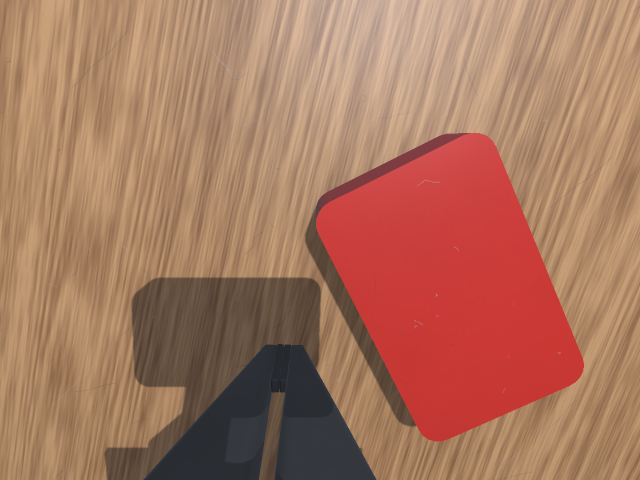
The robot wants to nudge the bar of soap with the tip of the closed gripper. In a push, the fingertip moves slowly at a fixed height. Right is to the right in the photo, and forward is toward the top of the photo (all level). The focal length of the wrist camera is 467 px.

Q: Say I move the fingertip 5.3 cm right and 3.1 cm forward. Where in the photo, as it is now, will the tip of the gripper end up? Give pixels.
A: (433, 267)

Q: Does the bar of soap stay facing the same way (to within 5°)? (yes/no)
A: no
